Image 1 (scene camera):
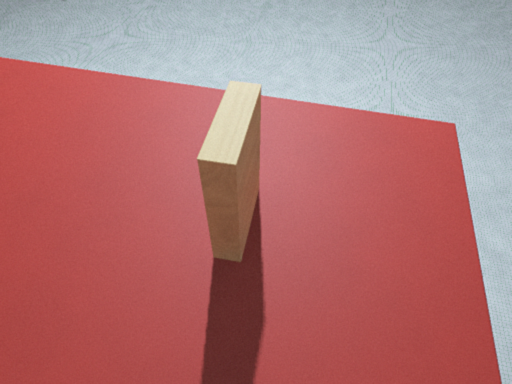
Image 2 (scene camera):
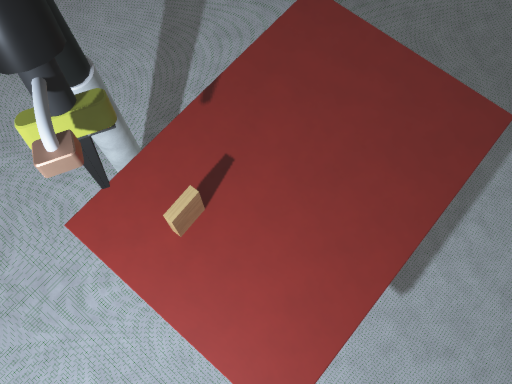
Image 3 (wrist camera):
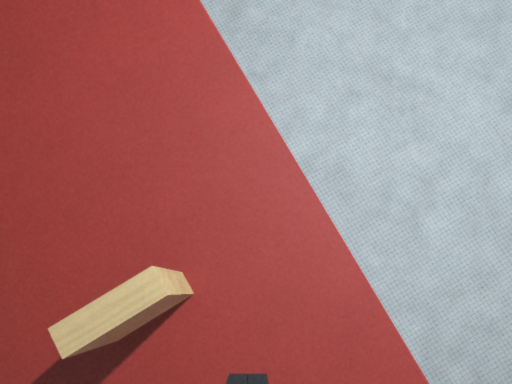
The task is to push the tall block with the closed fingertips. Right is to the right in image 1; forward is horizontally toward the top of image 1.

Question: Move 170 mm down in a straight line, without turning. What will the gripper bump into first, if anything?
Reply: Nothing
